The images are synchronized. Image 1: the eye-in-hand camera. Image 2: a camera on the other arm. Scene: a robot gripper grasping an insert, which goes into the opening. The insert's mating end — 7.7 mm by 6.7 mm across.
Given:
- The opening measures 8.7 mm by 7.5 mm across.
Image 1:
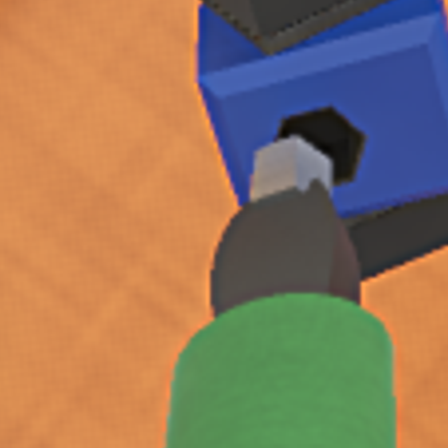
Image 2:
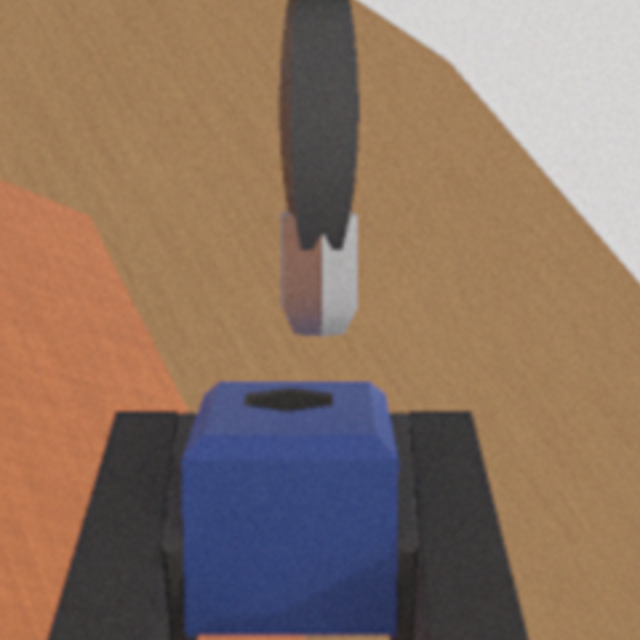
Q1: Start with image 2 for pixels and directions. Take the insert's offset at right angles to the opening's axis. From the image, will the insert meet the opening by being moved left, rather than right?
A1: Yes

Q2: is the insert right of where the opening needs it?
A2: yes

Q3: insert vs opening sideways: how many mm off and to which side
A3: 3 mm, right

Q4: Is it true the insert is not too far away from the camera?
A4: No

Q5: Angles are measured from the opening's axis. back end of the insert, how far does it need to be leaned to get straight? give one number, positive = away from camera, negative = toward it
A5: -2°
